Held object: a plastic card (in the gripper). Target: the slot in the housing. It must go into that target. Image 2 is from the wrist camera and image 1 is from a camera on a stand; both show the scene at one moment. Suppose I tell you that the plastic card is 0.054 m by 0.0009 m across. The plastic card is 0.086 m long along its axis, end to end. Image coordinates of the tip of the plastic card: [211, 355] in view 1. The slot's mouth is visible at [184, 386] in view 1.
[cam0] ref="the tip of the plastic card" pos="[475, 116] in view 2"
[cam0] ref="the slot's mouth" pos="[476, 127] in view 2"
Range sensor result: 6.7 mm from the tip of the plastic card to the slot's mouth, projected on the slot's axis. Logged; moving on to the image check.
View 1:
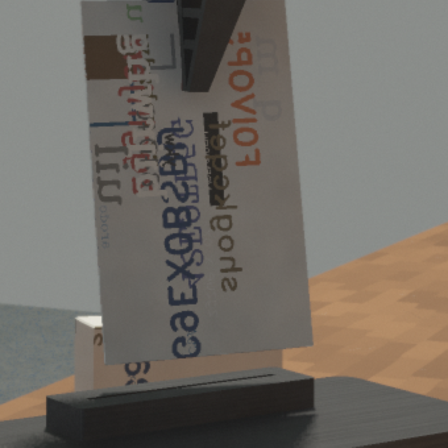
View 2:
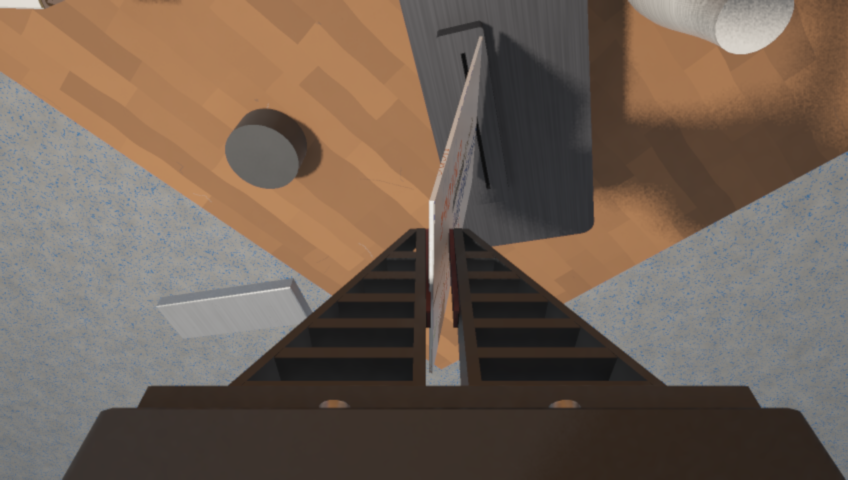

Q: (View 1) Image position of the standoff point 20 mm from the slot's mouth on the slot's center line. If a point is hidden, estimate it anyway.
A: [185, 301]
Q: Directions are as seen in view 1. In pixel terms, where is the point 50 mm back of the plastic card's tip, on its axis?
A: [195, 146]
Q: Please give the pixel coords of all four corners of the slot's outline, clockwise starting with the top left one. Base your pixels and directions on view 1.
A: [88, 398], [269, 374], [274, 375], [92, 399]
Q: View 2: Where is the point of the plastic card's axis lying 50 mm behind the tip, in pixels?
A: [454, 202]
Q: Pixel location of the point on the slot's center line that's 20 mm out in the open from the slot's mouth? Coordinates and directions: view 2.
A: [478, 155]
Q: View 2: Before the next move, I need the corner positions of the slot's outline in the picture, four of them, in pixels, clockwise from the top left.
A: [460, 55], [465, 54], [490, 187], [486, 188]
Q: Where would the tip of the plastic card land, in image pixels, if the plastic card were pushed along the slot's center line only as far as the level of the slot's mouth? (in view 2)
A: [474, 108]
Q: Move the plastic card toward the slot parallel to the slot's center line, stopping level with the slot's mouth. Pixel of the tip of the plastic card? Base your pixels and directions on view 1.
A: [211, 383]
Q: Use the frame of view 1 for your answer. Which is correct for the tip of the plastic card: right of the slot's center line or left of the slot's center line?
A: Right
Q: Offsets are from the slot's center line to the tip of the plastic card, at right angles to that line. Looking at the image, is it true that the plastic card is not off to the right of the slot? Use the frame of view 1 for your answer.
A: No
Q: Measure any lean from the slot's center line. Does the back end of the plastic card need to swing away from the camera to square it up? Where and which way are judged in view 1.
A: No
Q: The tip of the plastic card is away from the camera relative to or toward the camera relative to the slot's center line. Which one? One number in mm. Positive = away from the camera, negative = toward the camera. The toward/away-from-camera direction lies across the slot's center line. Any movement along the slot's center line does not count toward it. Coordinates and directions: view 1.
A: 4.1
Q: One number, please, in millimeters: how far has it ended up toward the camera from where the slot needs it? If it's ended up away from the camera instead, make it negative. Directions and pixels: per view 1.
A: -4.1 mm
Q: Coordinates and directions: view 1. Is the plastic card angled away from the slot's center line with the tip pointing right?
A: Yes
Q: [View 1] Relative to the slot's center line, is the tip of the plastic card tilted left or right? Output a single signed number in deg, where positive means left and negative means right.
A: -4.9
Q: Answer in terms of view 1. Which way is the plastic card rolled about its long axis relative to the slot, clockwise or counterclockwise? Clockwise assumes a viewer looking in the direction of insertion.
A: Clockwise
